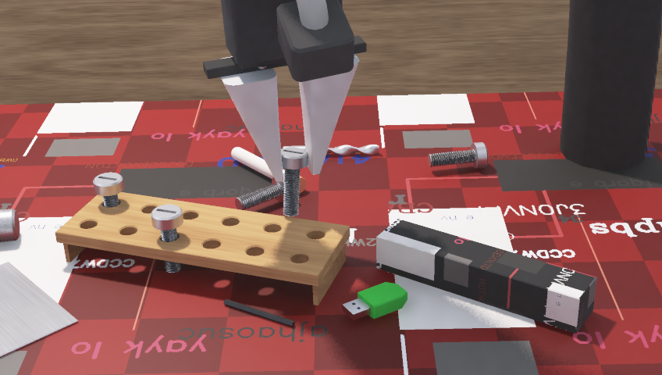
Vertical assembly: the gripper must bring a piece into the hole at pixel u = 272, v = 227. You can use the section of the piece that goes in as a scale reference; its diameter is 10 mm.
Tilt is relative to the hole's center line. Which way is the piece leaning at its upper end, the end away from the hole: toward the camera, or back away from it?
Back away from it
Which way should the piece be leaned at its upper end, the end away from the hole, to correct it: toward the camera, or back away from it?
Toward the camera
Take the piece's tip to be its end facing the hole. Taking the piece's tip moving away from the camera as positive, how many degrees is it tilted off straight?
-5.8°
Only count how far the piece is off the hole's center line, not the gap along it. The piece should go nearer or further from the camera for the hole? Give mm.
Nearer, 12.7 mm.
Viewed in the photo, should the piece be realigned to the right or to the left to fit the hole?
Left
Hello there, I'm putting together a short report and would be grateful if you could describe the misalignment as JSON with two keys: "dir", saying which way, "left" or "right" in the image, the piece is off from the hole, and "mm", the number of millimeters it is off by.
{"dir": "right", "mm": 11.7}
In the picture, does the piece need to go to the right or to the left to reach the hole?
It needs to go to the left.
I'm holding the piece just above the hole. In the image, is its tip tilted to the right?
No
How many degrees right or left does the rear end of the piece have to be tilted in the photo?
4.7° left.
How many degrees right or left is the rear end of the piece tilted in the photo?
4.7° right.
